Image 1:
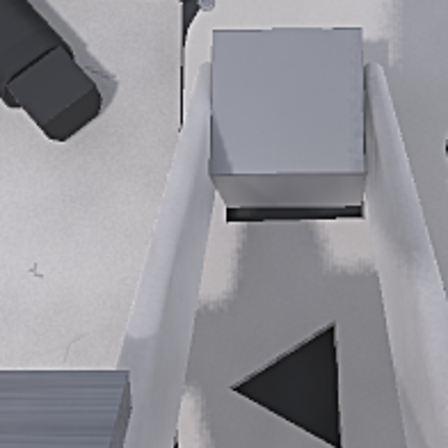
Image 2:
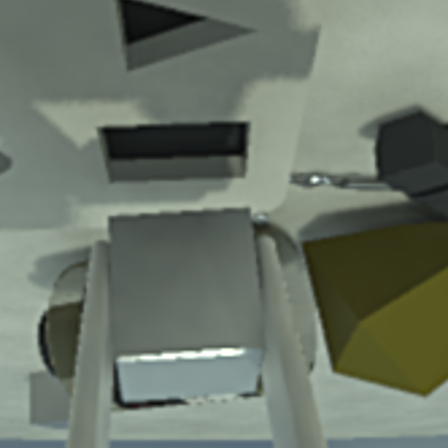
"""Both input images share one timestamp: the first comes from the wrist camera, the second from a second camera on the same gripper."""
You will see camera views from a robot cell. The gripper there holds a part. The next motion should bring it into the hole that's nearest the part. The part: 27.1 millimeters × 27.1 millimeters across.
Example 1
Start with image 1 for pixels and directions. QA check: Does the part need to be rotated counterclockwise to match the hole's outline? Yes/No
Yes
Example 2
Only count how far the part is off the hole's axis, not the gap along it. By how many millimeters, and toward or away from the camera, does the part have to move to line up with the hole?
6 mm away from the camera.
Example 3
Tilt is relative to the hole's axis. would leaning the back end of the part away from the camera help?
yes
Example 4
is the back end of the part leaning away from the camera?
no
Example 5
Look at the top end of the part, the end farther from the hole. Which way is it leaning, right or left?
Left
